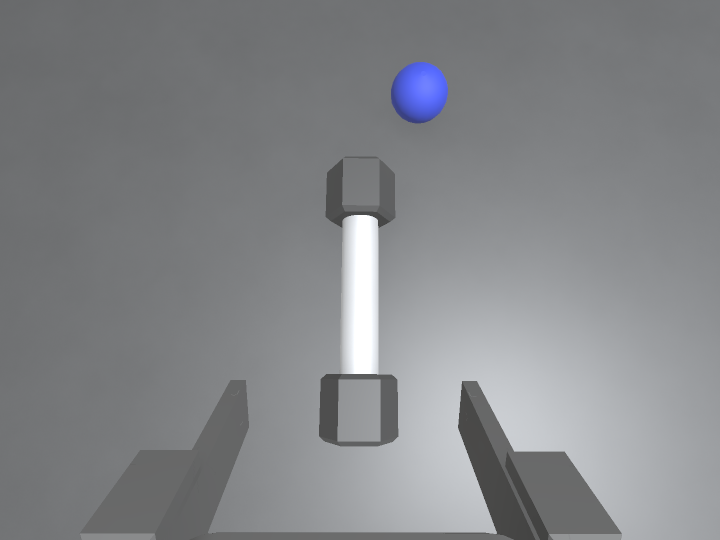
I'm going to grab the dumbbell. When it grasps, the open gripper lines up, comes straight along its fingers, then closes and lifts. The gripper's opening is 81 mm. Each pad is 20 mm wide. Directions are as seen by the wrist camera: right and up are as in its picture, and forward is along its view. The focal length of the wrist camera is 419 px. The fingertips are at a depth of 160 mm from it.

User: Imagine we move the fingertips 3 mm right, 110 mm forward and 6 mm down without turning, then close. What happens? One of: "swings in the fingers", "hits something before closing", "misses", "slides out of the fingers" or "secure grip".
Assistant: swings in the fingers

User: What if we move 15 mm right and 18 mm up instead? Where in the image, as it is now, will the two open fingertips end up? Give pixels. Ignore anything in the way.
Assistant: (286, 356) and (497, 357)

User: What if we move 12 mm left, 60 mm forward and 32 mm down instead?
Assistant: (256, 427) and (410, 427)
